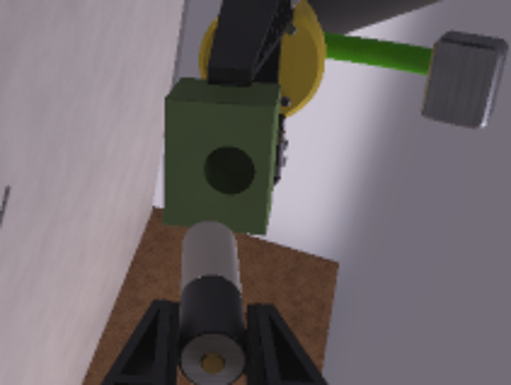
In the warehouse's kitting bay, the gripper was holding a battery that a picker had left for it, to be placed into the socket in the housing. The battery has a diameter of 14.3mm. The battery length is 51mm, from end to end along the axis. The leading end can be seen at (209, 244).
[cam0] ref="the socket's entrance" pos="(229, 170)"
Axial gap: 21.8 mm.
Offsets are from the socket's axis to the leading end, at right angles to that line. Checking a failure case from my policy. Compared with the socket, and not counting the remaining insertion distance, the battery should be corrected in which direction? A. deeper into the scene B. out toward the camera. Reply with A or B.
B

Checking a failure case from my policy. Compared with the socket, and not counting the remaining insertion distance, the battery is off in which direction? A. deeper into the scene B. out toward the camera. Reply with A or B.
A

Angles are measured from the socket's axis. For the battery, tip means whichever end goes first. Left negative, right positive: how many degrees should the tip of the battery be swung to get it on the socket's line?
9°
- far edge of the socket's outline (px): (221, 193)
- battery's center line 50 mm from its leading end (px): (212, 360)
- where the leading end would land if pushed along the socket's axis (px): (220, 210)
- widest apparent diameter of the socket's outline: 52 px
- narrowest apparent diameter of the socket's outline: 47 px
